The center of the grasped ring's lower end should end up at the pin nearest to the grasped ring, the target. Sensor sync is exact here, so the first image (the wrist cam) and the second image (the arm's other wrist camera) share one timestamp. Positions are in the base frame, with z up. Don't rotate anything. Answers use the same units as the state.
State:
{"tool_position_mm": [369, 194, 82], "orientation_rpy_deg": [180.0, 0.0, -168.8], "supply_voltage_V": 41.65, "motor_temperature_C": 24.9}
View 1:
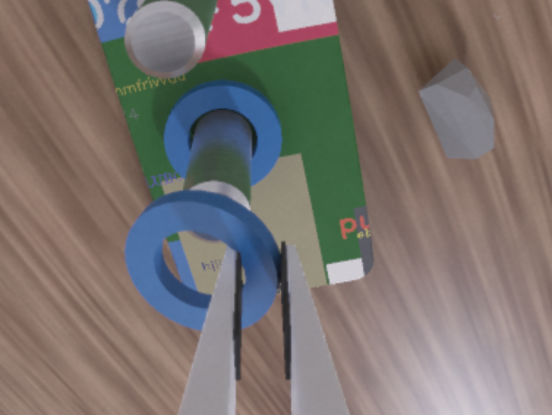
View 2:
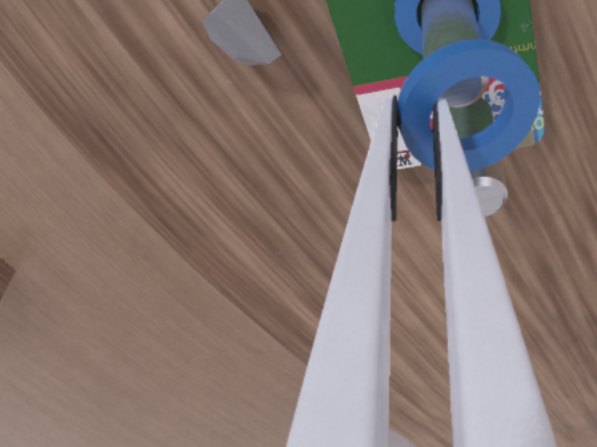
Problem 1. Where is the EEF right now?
[369, 194, 82]
